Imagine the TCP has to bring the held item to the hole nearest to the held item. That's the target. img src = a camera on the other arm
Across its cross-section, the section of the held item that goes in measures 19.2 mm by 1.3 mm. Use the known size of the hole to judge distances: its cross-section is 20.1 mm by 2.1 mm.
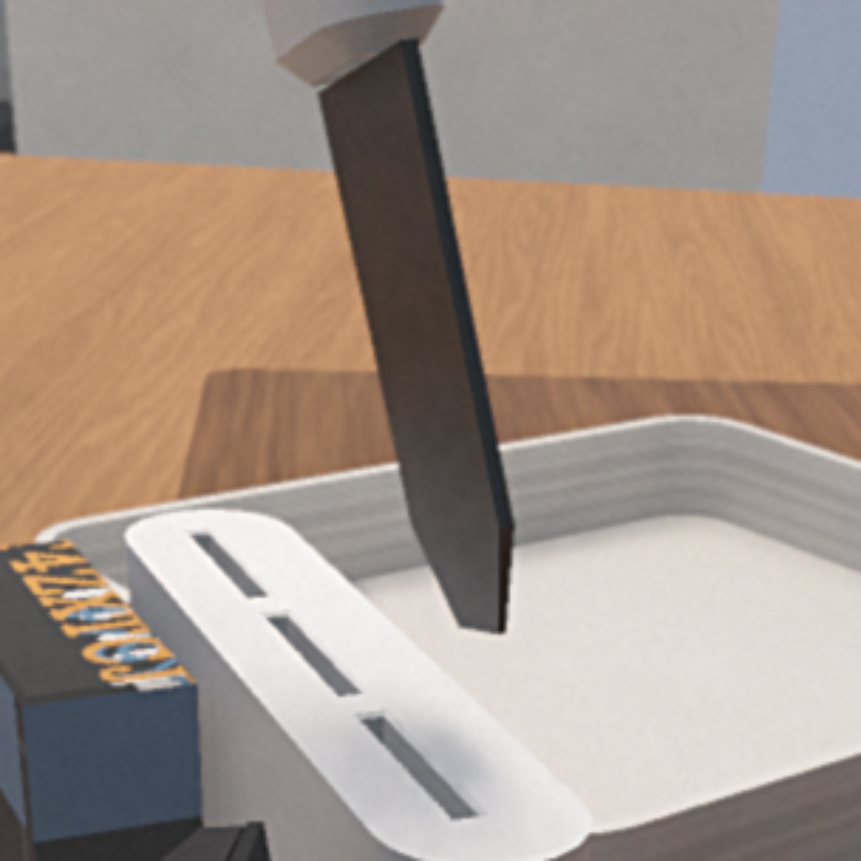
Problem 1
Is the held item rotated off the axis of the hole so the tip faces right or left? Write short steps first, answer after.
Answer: Tip at (482, 630)
30 mm back along its center line: (395, 213)
If it were straight, that would be at (497, 210)
The difference has a component of 102.7 px left
At about 14.36 px/mm, that's 102.7 / 14.36 = 7.2 mm
Its rear end leans asin(7.2 / 30) = 14° that way, so its tip points right
Answer: right
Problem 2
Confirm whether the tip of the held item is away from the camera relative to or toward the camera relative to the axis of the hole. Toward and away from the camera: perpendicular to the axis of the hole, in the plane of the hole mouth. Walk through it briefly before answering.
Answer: Tip at (482, 630), hole at (417, 761)
Gap along the axis ≈ 9.0 mm
Pushed straight in, it lands at (478, 739)
Its miss has a component of 23.8 px away from the camera
Scale that way ≈ 5.22 px/mm
Offset = 23.8 / 5.22 = 4.6 mm
Answer: away
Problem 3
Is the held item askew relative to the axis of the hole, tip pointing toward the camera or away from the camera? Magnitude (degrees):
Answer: toward, 12°
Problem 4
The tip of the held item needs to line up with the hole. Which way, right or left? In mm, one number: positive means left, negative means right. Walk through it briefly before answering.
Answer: Tip at (482, 630), hole at (417, 761)
Gap along the axis ≈ 9.0 mm
Pushed straight in, it lands at (478, 739)
Its miss has a component of 59.8 px right
Scale that way ≈ 12.92 px/mm
Offset = 59.8 / 12.92 = 4.6 mm
Answer: 4.6
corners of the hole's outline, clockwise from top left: (359, 714), (383, 711), (481, 813), (455, 817)
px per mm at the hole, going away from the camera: 5.4
